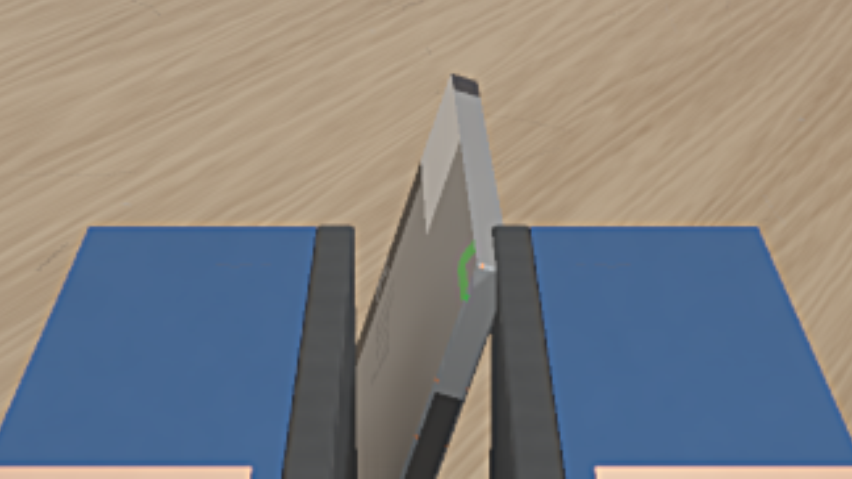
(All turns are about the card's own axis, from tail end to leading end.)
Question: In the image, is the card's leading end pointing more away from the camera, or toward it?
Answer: Away
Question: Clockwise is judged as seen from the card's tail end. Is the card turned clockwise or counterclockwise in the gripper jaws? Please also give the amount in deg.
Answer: Clockwise, 18°
